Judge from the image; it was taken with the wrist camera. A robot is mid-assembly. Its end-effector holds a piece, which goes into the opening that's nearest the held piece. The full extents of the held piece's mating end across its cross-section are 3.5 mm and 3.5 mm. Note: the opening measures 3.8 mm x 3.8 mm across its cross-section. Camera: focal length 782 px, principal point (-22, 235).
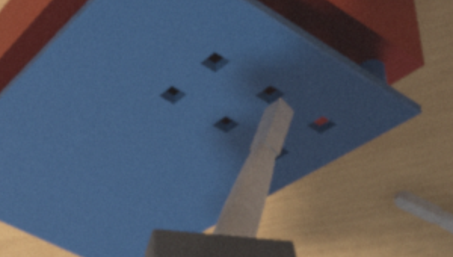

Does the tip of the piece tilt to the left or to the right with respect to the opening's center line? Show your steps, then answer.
Tip at (281, 104)
30 mm back along its center line: (245, 204)
If it were straight, that would be at (286, 243)
The difference has a component of 39.3 px to the left
At about 6.53 px/mm, that's 39.3 / 6.53 = 6.0 mm
Its back end leans asin(6.0 / 30) = 12° that way, so its tip points to the right
Answer: Right

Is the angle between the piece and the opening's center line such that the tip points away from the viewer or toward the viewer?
Away

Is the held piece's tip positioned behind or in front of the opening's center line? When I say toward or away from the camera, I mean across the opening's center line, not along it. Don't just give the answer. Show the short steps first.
Tip at (281, 104), opening at (270, 94)
Gap along the axis ≈ 4.6 mm
Pushed straight in, it lands at (280, 86)
Its miss has a component of 7.7 px toward the viewer
Scale that way ≈ 3.57 px/mm
Offset = 7.7 / 3.57 = 2.2 mm
Answer: In front
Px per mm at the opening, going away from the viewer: 3.5
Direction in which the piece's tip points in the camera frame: [0.44, -0.64, 0.63]
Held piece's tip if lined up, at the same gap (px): (270, 113)
